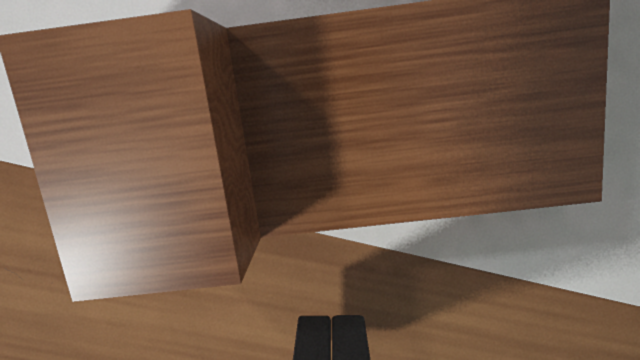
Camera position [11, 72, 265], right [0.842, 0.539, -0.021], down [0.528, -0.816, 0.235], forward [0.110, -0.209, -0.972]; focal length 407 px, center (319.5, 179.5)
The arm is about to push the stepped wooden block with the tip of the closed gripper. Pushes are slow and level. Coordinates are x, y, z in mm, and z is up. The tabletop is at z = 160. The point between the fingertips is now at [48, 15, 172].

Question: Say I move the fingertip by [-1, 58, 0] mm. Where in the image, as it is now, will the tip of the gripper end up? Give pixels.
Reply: [465, 163]

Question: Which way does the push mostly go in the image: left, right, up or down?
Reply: up

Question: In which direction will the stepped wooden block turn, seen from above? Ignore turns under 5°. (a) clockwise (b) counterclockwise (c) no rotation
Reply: b

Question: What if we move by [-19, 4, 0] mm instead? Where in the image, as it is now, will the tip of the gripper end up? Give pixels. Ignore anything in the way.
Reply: [276, 299]
